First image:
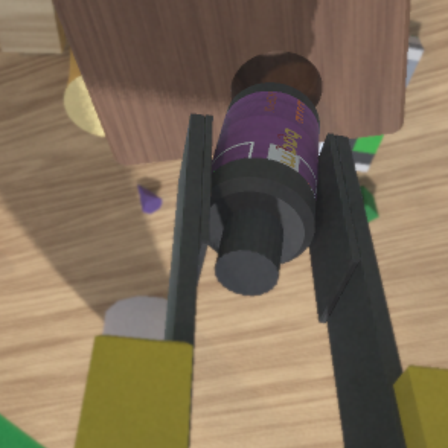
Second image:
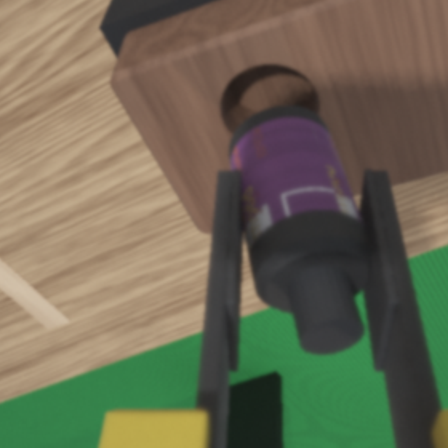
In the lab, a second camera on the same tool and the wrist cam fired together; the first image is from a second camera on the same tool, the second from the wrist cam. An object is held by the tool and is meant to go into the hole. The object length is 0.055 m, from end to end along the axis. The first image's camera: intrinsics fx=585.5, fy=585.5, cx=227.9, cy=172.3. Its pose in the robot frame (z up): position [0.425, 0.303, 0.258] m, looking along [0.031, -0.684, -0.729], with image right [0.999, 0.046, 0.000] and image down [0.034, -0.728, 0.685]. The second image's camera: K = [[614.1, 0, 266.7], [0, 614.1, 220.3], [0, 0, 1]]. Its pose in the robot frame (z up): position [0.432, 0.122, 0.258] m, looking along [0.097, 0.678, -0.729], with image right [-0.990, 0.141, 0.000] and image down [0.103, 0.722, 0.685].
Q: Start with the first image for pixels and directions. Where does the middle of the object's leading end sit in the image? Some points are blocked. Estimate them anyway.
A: (272, 120)
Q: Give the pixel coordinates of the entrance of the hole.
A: (276, 91)
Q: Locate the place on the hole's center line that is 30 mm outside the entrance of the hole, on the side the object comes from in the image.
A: (283, 162)
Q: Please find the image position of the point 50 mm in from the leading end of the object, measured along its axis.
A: (249, 254)
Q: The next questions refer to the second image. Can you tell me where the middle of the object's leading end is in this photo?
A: (278, 141)
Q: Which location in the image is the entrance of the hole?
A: (270, 108)
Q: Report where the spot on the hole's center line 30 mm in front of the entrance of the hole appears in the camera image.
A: (270, 183)
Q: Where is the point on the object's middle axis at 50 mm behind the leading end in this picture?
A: (325, 314)
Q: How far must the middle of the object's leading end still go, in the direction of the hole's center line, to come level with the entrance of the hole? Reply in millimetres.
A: 14.1 mm
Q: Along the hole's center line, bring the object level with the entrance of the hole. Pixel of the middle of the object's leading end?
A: (277, 109)
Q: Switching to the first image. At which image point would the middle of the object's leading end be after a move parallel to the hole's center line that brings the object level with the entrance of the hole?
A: (269, 89)
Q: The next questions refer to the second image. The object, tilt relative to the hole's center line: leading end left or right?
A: left
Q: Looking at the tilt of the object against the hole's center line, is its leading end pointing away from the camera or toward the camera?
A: toward
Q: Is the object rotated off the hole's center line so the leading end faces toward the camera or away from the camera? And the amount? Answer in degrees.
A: toward, 5°
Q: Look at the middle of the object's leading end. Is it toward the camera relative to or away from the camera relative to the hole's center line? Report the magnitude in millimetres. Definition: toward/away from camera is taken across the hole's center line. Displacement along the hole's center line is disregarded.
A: away, 0.2 mm
